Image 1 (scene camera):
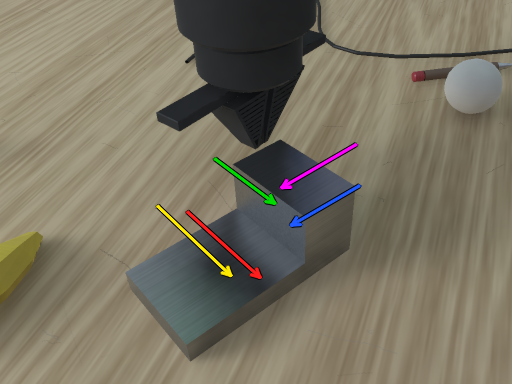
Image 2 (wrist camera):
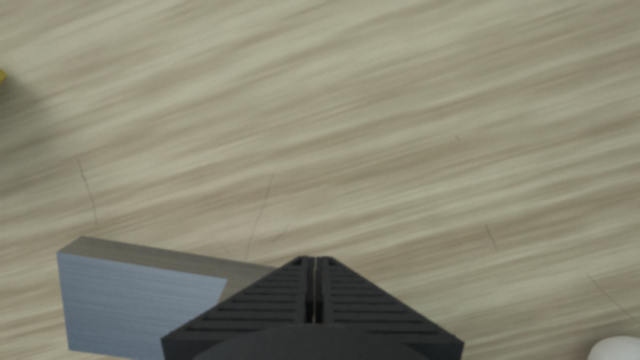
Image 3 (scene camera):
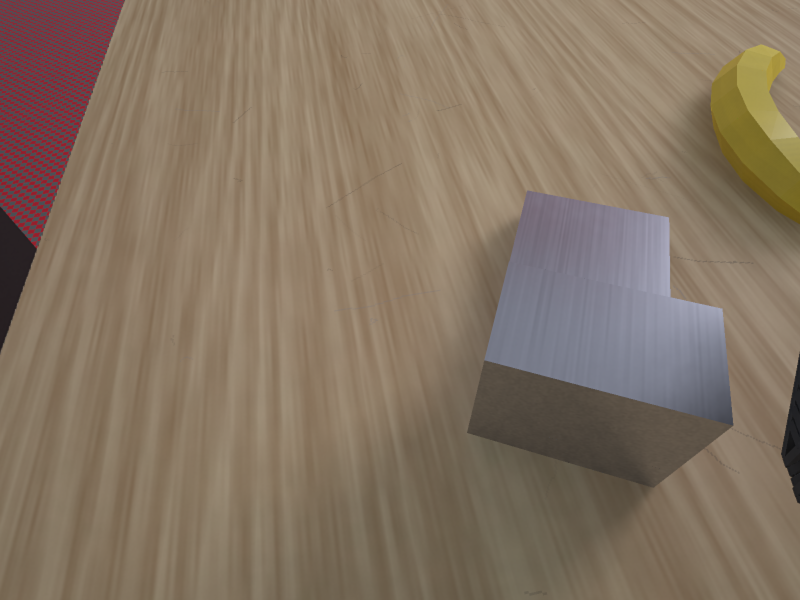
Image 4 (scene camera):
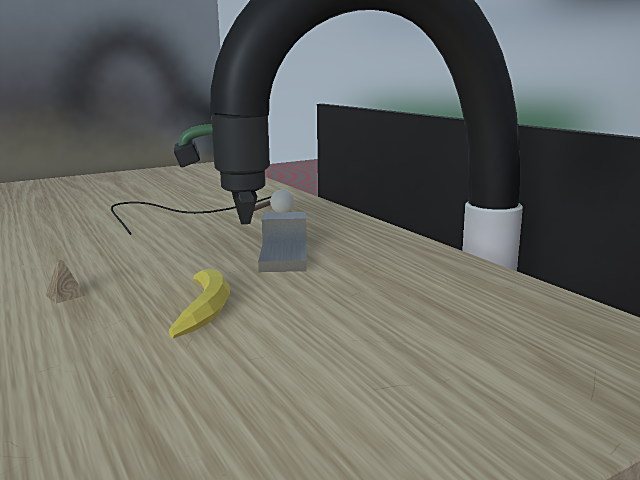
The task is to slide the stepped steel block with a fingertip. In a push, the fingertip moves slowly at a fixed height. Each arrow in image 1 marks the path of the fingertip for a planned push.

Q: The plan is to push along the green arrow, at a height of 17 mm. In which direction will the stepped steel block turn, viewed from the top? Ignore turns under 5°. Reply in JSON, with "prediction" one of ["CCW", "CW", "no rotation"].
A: {"prediction": "CW"}
